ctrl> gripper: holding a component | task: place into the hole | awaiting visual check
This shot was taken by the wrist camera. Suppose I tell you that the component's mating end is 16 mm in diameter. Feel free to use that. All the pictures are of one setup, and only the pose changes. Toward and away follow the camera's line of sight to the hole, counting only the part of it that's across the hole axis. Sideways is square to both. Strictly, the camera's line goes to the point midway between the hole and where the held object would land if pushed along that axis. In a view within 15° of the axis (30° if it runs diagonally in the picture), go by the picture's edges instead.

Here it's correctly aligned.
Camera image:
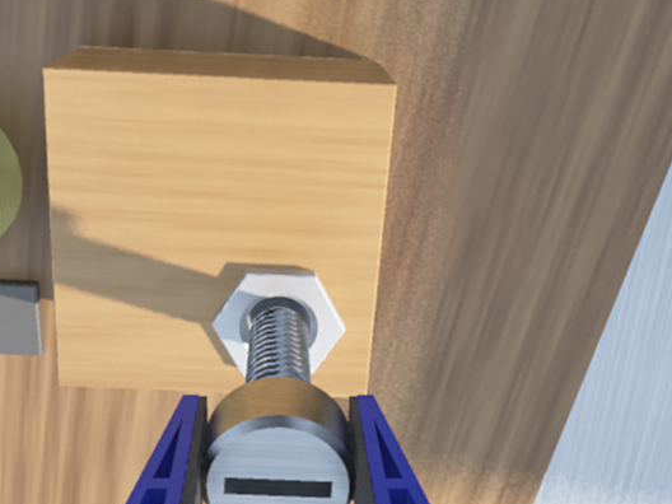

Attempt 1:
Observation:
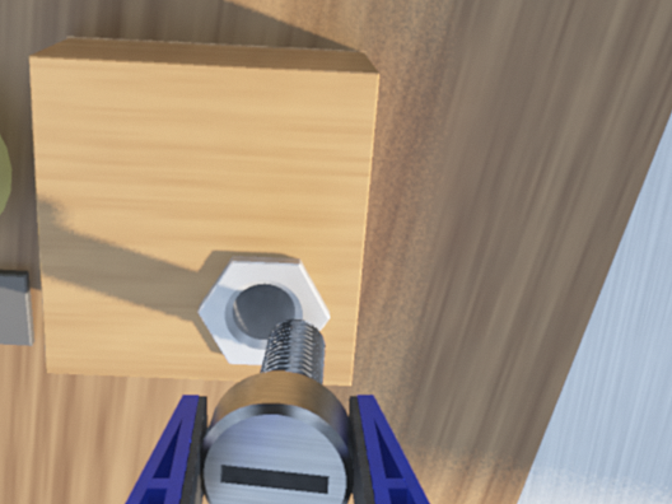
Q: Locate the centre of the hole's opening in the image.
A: [263, 315]

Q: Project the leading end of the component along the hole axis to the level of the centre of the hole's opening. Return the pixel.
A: [296, 334]

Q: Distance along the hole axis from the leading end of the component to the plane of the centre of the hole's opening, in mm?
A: 4.9 mm

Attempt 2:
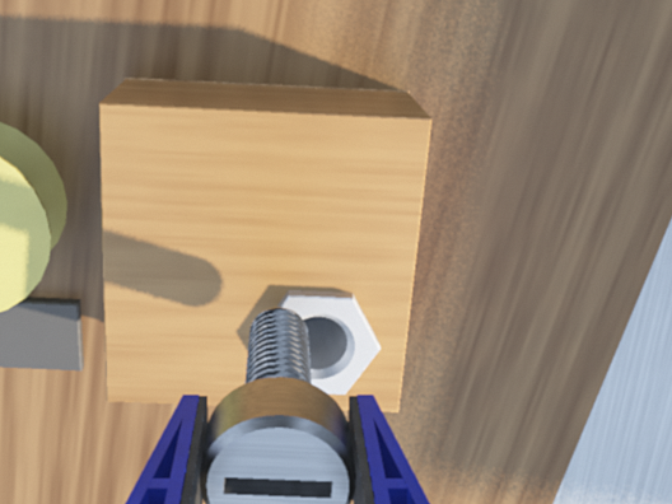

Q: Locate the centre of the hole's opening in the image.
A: [317, 346]

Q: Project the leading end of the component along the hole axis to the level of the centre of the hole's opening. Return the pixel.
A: [278, 313]

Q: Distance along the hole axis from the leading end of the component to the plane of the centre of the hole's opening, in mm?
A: 10.3 mm

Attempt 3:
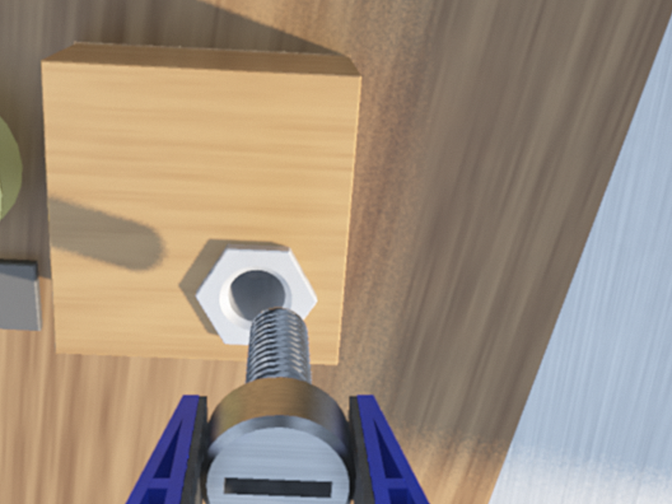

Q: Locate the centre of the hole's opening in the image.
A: [256, 299]

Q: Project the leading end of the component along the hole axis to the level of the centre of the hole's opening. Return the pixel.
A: [278, 295]

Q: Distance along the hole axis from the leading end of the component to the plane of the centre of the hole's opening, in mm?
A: 21.3 mm

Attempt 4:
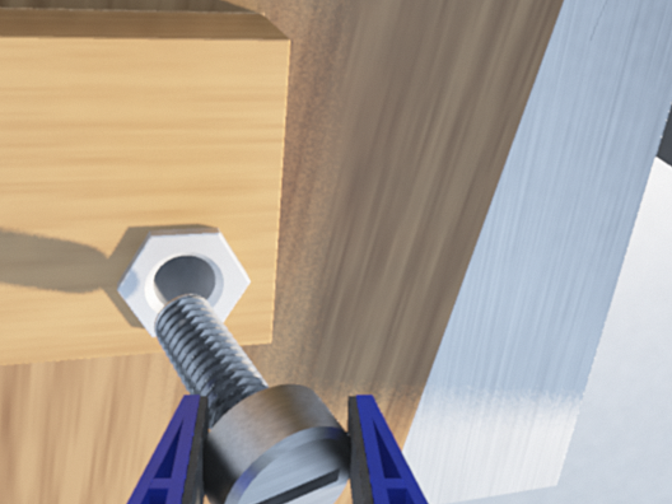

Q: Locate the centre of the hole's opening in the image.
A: [185, 286]

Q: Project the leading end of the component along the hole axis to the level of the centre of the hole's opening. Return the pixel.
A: [177, 292]

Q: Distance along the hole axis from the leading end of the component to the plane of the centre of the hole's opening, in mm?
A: 12.7 mm

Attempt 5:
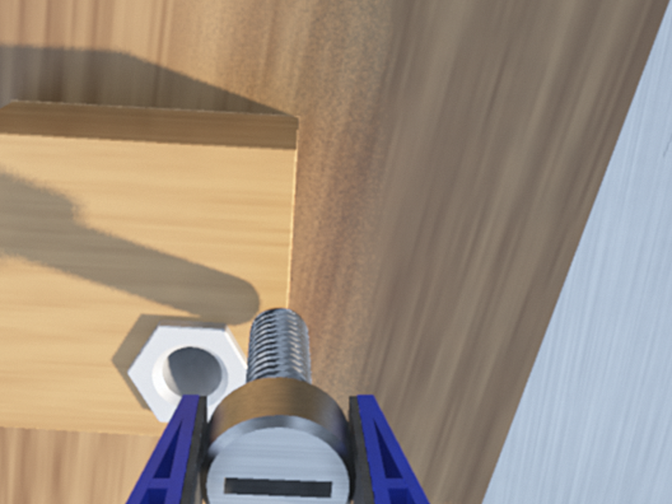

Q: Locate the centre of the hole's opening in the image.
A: [190, 377]

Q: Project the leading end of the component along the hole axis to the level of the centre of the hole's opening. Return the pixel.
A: [279, 323]

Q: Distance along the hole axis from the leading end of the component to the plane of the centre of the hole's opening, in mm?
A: 4.4 mm

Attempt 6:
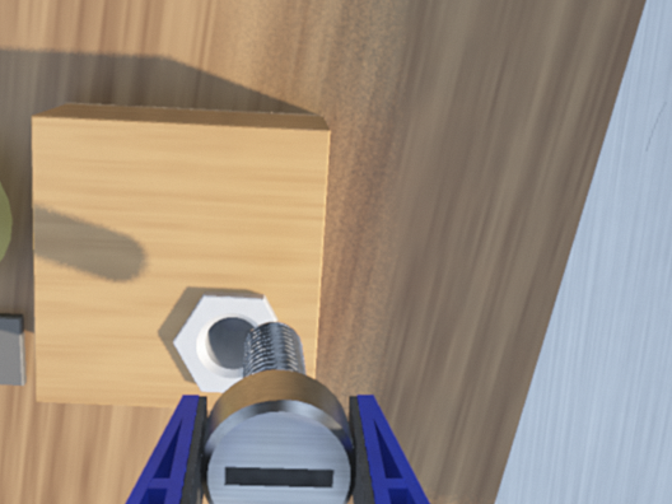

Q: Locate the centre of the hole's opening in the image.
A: [232, 346]

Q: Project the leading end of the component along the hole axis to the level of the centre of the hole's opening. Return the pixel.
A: [273, 312]

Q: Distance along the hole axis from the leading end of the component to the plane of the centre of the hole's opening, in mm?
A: 24.6 mm

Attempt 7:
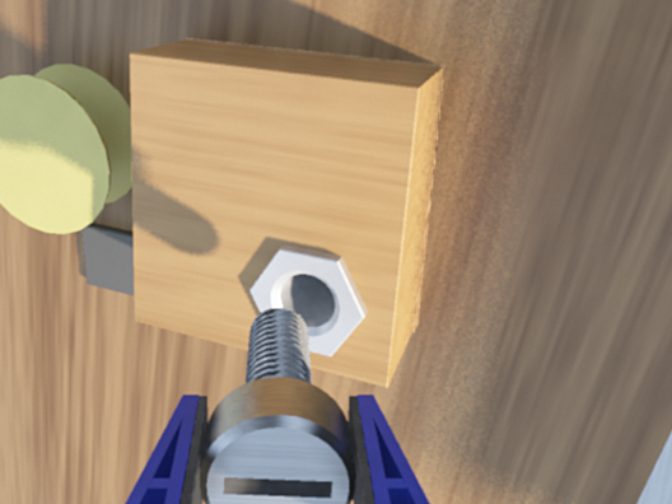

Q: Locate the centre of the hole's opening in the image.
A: [305, 303]

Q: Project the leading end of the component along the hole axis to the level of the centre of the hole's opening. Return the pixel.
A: [305, 297]

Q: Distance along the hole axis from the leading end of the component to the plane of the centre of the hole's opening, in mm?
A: 21.4 mm
